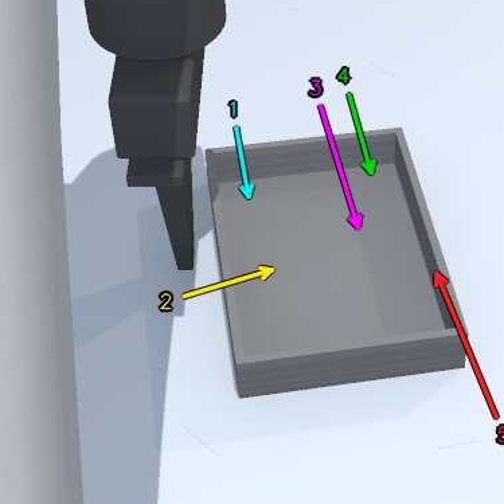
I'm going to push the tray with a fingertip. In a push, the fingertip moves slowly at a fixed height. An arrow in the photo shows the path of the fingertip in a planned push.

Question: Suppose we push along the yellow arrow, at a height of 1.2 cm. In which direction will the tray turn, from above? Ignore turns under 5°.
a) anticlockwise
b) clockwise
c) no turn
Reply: c
